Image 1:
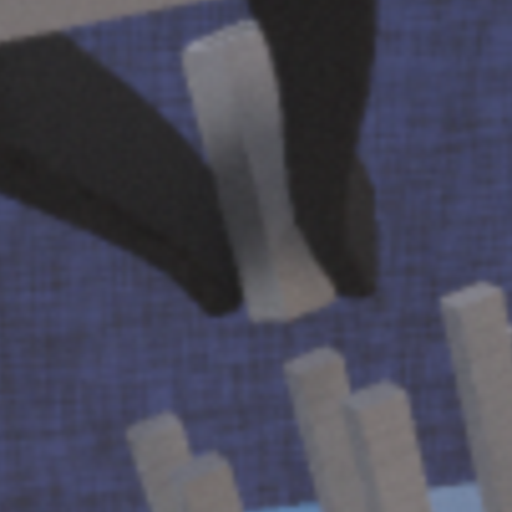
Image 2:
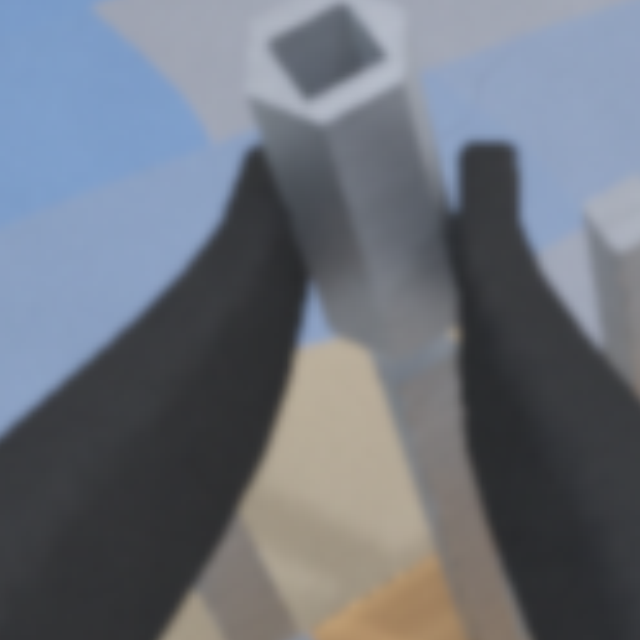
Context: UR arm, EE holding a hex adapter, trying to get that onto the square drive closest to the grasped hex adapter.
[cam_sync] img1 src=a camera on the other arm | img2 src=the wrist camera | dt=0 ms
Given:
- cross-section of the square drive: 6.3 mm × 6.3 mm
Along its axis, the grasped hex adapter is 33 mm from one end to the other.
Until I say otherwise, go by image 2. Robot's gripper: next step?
It's lined up and straight, so push it straight on.
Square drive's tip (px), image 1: (311, 360)
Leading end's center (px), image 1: (297, 303)
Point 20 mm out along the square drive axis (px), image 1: (273, 206)
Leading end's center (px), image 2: (397, 296)
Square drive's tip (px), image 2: (410, 341)
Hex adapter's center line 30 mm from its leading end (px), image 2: (332, 73)
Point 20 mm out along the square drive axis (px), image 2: (371, 211)
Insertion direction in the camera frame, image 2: [0.14, 0.64, 0.76]
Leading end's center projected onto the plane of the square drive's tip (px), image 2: (411, 342)
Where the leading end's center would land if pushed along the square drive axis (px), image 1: (312, 360)
